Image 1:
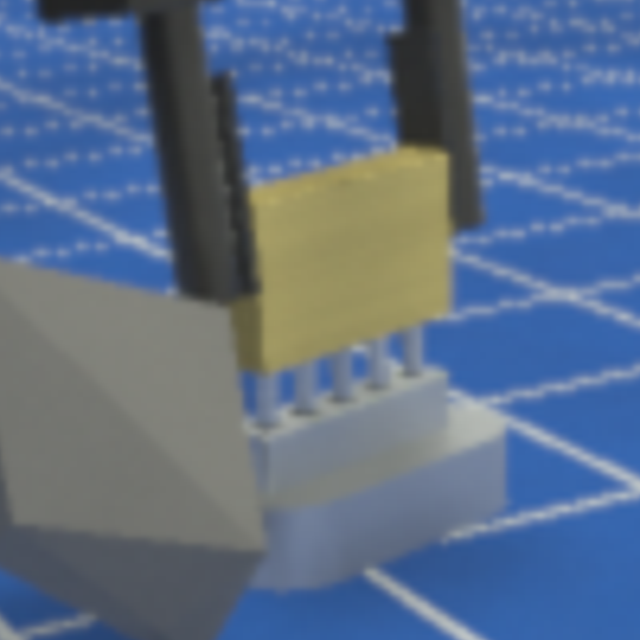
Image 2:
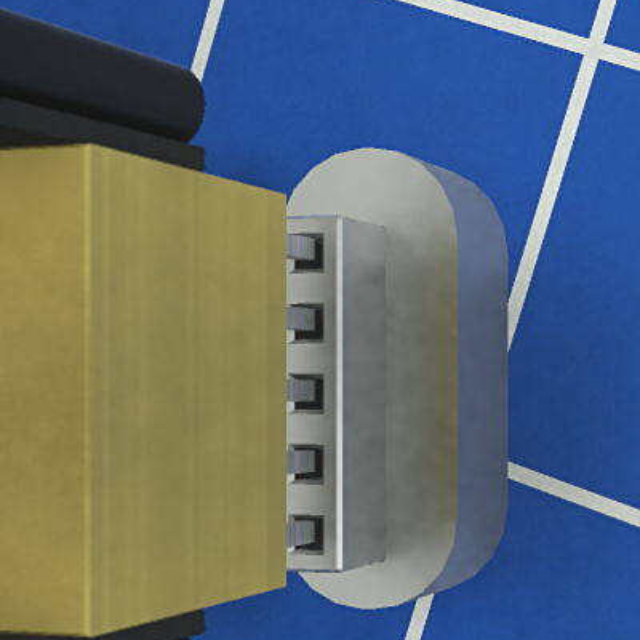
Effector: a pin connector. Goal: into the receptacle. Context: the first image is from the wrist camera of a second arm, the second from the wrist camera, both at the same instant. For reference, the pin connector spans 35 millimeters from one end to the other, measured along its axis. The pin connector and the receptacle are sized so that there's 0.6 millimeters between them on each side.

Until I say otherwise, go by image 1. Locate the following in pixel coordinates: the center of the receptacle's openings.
(341, 398)
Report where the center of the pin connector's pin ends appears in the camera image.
(343, 396)
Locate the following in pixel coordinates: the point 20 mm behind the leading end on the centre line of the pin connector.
(337, 270)
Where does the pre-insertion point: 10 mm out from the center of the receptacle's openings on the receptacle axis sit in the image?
(338, 335)
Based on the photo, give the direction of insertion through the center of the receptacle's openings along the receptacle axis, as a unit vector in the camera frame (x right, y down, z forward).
[0.07, 0.94, 0.35]
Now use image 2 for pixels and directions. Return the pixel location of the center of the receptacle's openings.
(305, 393)
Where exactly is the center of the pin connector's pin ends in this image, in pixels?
(304, 390)
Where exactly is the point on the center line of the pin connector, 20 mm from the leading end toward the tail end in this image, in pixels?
(172, 390)
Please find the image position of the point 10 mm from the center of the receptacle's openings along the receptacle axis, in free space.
(245, 394)
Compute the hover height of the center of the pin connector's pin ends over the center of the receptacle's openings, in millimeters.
0
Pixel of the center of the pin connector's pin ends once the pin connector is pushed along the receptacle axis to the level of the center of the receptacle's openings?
(305, 390)
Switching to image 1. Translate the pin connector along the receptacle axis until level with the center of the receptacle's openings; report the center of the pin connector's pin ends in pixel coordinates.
(343, 397)
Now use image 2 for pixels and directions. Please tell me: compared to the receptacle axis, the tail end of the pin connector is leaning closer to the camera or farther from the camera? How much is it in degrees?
0°
